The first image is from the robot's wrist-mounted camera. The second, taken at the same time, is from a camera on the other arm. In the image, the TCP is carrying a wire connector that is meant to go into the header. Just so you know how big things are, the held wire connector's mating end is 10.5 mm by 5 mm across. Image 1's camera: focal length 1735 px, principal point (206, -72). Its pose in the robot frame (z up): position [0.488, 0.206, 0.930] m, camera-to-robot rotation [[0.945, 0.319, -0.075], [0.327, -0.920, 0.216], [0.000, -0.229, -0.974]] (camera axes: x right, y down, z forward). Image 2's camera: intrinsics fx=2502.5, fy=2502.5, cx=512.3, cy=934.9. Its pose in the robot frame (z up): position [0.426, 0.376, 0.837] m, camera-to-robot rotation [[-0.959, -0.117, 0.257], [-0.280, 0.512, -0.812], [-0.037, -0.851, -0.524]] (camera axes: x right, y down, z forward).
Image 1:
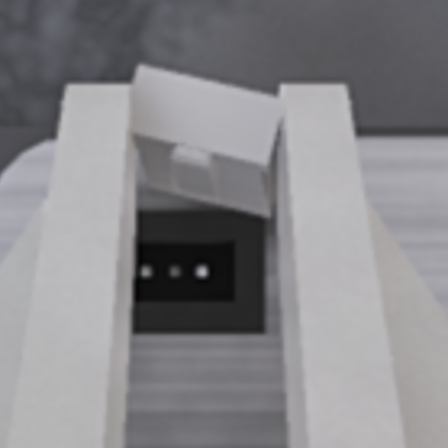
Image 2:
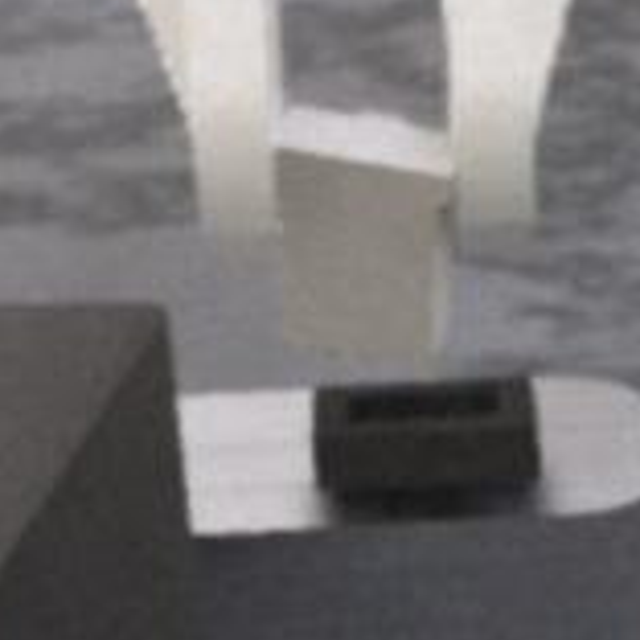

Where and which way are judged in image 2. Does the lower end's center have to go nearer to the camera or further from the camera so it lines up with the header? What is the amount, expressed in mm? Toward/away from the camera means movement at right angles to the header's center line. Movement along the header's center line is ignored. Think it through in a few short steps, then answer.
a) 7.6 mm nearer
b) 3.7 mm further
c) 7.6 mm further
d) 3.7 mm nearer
Lower end at (363, 339), header at (423, 405)
Gap along the axis ≈ 7.6 mm
Pushed straight in, it lands at (371, 446)
Its miss has a component of 37.2 px nearer to the camera
Scale that way ≈ 4.91 px/mm
Offset = 37.2 / 4.91 = 7.6 mm
Answer: c

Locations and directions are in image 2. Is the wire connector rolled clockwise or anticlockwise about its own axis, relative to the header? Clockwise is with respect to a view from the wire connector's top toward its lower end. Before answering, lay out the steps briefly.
Across its lower end, its midline runs from (289, 325) to (438, 352)
Matched to the header, that would run from (286, 336) to (440, 341)
So it's rolled about 15° clockwise
Answer: clockwise

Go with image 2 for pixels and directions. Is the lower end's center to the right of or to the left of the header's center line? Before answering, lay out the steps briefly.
Lower end at (363, 339), header at (423, 405)
Gap along the axis ≈ 7.6 mm
Pushed straight in, it lands at (371, 446)
Its miss has a component of 55.0 px to the left
Scale that way ≈ 14.07 px/mm
Offset = 55.0 / 14.07 = 3.9 mm
Answer: left

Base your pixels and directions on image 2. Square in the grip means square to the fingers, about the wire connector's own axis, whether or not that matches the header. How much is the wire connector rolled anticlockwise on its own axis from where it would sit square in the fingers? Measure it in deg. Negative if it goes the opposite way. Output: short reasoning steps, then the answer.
Across its lower end, its midline runs from (289, 325) to (438, 352)
Square in the fingers, that would run from (286, 337) to (440, 341)
So it's rolled about 16° clockwise
Answer: -16

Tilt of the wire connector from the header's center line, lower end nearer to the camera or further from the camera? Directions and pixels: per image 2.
further

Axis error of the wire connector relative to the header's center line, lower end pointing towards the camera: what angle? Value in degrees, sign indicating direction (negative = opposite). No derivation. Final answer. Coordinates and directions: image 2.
-14

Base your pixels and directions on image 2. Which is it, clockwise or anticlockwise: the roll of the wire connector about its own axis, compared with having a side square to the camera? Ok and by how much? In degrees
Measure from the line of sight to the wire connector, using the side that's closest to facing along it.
14° clockwise

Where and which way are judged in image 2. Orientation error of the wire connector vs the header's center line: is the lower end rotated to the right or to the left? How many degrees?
5° left

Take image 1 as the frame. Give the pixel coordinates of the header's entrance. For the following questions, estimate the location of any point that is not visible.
(174, 271)

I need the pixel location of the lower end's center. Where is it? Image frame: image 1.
(217, 175)

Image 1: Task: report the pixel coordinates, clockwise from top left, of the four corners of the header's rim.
(113, 240), (235, 240), (235, 302), (112, 302)

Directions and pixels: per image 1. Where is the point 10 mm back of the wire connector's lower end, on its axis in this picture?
(207, 134)

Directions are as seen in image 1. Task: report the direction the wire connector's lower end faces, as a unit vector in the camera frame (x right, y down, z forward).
[0.09, 0.45, 0.89]

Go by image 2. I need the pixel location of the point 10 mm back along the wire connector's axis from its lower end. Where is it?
(367, 205)

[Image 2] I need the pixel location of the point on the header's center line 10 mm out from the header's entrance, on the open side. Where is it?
(416, 269)

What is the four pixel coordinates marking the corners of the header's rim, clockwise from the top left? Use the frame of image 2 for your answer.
(349, 397), (497, 389), (500, 414), (348, 422)

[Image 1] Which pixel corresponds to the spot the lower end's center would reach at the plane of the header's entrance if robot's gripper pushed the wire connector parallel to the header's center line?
(217, 183)

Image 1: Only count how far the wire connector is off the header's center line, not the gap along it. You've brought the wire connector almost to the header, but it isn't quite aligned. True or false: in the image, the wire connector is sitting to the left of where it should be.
False

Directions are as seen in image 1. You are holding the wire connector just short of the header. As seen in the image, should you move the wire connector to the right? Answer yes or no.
No
